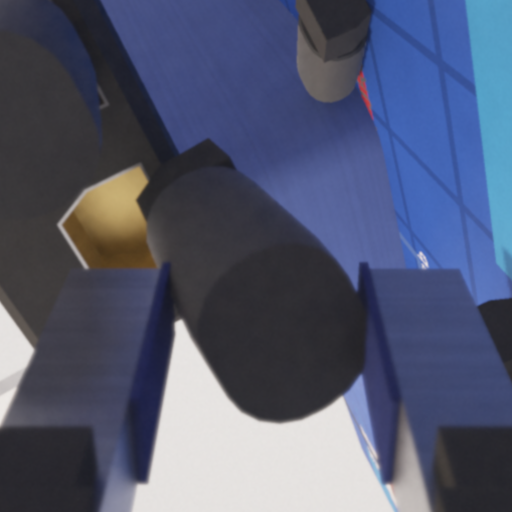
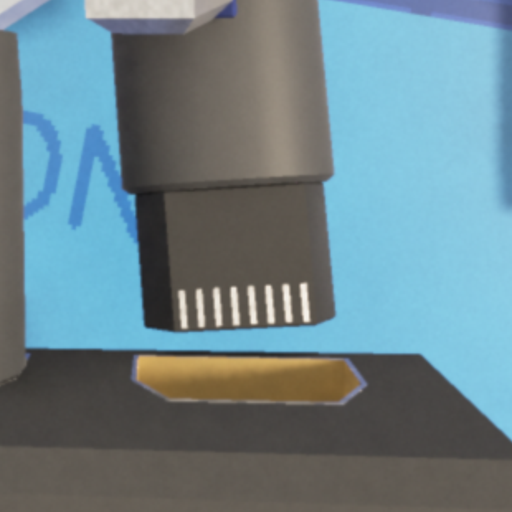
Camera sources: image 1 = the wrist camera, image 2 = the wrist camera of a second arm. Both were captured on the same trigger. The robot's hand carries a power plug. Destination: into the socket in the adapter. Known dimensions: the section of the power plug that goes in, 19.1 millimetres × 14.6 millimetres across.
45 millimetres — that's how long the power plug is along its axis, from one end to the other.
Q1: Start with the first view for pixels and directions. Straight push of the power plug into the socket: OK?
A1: No. Tilt the power plug's back end 5 deg left and 5 deg farther from the camera, pivoting on its tip. Move the power plug 12.0 mm left and 2.6 mm farther from the camera. Then push it straight in.
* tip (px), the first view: (195, 210)
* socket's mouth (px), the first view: (125, 237)
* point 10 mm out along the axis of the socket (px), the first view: (129, 265)
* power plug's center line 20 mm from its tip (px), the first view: (227, 253)
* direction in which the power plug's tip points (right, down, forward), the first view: [-0.30, -0.29, 0.91]
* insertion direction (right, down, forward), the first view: [-0.23, -0.38, 0.89]
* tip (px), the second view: (238, 322)
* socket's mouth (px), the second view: (246, 377)
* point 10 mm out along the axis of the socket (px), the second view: (244, 267)
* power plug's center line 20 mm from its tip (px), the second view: (221, 126)
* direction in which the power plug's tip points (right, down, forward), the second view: [0.06, 0.99, -0.12]
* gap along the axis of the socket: 2.6 mm
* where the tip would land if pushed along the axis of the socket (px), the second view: (238, 347)
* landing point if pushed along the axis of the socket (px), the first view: (193, 204)
